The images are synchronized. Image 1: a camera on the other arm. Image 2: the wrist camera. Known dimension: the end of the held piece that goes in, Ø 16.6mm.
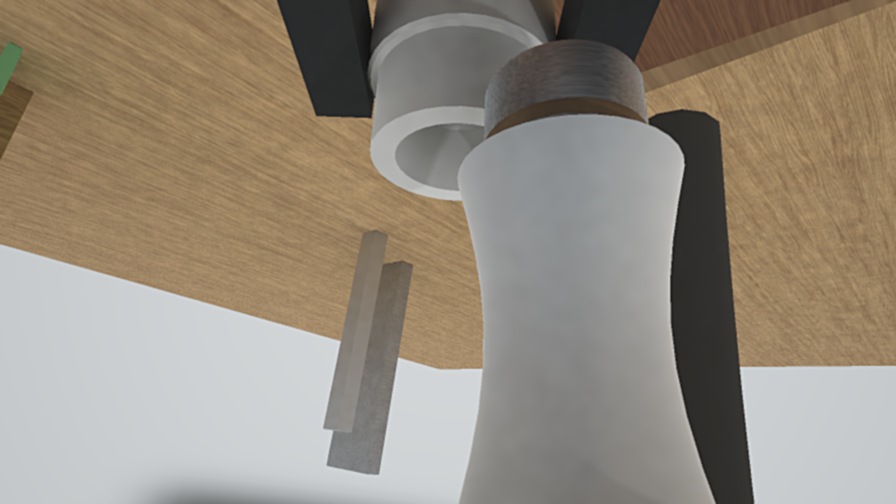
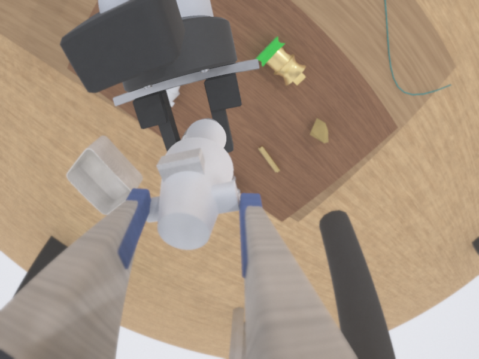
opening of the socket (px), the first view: (459, 160)
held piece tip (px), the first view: (561, 94)
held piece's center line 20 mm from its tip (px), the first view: (570, 267)
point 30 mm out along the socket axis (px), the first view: (450, 388)
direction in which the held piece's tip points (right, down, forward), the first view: [0.04, -0.93, 0.37]
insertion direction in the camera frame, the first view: [0.04, -0.93, 0.36]
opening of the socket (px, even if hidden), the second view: (197, 157)
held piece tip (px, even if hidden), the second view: (207, 131)
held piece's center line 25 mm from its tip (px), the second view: (202, 149)
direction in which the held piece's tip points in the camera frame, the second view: [-0.03, -0.54, 0.84]
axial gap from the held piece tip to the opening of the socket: 0.2 mm
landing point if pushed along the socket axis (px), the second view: (207, 131)
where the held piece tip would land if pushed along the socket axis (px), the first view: (561, 92)
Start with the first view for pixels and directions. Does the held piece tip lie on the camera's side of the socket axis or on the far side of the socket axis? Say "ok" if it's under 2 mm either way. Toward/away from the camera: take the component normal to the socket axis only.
camera's side
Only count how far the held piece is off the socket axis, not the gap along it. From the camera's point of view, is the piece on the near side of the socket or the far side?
The near side.
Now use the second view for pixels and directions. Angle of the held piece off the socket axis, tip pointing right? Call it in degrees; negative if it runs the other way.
0
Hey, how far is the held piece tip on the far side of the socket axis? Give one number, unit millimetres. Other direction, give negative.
-18.4
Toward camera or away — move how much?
18.4 mm away from the camera.
